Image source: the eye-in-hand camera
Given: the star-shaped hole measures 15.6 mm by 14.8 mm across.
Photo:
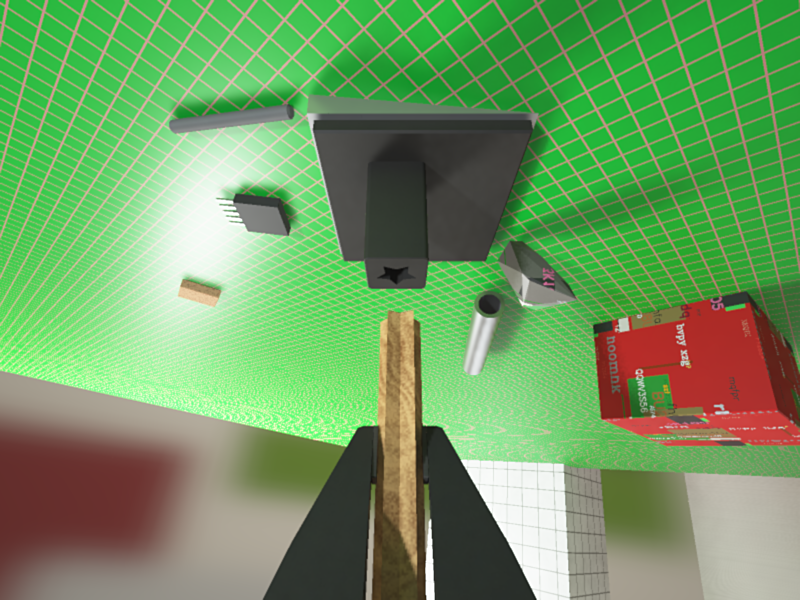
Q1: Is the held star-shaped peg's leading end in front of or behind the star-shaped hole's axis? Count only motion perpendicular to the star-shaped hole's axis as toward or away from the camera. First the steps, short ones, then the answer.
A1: Leading end at (400, 317), star-shaped hole at (396, 275)
Gap along the axis ≈ 18.8 mm
Pushed straight in, it lands at (400, 271)
Its miss has a component of 3.8 px toward the viewer
Scale that way ≈ 1.29 px/mm
Offset = 3.8 / 1.29 = 2.9 mm
So: in front
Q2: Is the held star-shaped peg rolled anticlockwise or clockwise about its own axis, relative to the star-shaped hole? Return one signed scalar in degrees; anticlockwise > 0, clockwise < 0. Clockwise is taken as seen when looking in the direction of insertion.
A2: 0
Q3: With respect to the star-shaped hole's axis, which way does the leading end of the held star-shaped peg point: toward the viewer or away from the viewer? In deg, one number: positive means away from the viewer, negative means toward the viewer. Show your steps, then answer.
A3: If it were straight, the held star-shaped peg would be seen about 67° from end-on
It's seen about 61° from end-on
Its tail end leans 67 - 61 = 6° toward the viewer, so its leading end points away from the viewer
So: 6
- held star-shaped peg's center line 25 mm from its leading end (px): (400, 385)
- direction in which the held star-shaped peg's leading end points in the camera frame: [0.01, -0.85, 0.53]
